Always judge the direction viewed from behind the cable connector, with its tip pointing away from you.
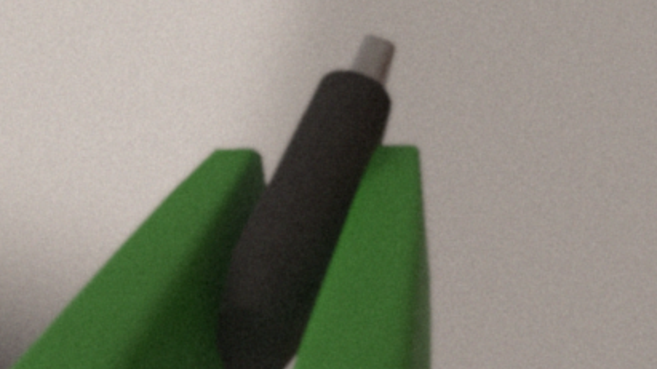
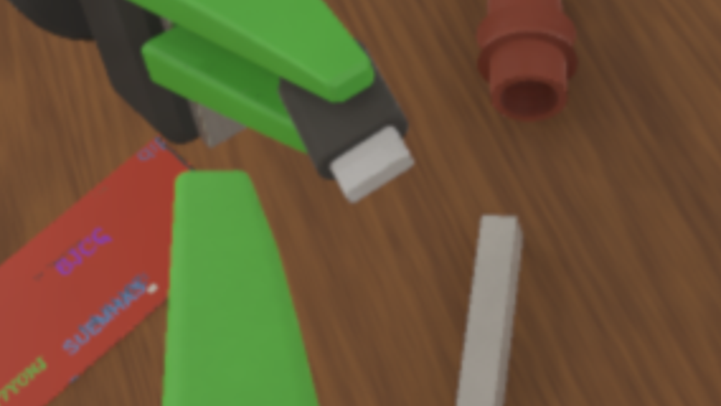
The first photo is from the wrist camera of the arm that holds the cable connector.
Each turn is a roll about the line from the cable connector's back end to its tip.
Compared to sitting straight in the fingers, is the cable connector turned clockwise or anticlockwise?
Clockwise
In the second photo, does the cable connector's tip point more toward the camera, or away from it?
Toward
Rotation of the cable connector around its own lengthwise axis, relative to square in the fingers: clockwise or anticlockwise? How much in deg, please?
Clockwise, 16 degrees
